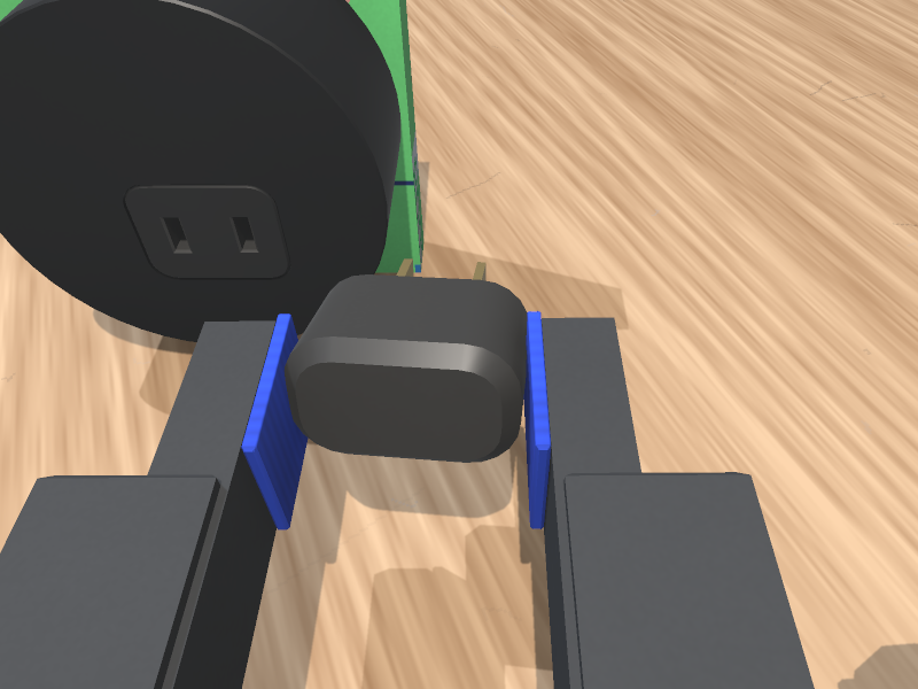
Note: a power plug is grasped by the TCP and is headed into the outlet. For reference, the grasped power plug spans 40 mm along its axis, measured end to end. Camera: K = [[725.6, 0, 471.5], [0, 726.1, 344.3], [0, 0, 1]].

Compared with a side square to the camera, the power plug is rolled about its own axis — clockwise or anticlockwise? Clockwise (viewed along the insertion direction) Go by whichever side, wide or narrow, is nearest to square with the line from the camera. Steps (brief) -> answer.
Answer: Across its tip, its midline runs from (405, 274) to (486, 278)
Square to the camera, that would run from (407, 262) to (484, 289)
So it's rolled about 19° anticlockwise
Answer: anticlockwise

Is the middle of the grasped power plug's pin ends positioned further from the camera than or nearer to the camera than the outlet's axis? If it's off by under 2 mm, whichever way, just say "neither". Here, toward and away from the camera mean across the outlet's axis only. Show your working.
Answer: Tip at (445, 276), outlet at (210, 235)
Gap along the axis ≈ 11.3 mm
Pushed straight in, it lands at (447, 235)
Its miss has a component of 59.0 px nearer to the camera
Scale that way ≈ 4.19 px/mm
Offset = 59.0 / 4.19 = 14.1 mm
Answer: nearer

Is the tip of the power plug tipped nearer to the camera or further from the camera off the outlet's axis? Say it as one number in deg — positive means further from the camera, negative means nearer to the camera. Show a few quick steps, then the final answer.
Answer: Tip at (445, 276)
30 mm back along its center line: (413, 370)
If it were straight, that would be at (438, 412)
The difference has a component of 29.8 px nearer to the camera
At about 4.66 px/mm, that's 29.8 / 4.66 = 6.4 mm
Its back end leans asin(6.4 / 30) = 12° that way, so its tip points further from the camera
Answer: 12

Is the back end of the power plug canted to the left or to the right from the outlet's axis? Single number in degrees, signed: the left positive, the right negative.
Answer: 11
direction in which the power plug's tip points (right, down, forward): [0.12, -0.52, 0.85]
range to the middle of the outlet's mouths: 14.5 cm
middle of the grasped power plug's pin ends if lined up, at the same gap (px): (193, 275)
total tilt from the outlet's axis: 16°
